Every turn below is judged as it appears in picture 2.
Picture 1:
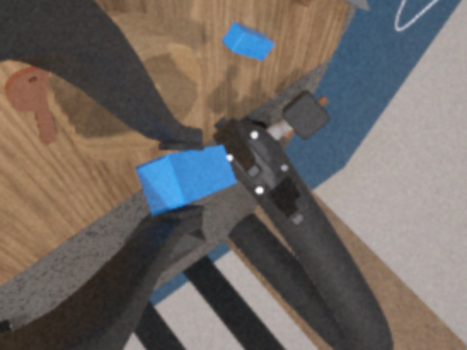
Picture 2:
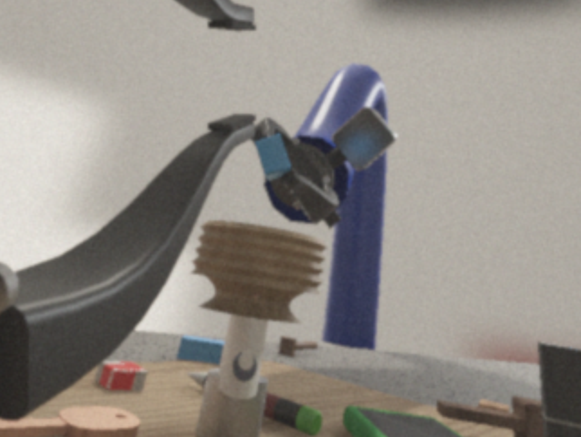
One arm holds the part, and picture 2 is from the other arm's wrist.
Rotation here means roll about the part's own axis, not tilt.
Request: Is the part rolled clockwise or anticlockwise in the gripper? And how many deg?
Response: clockwise, 19°
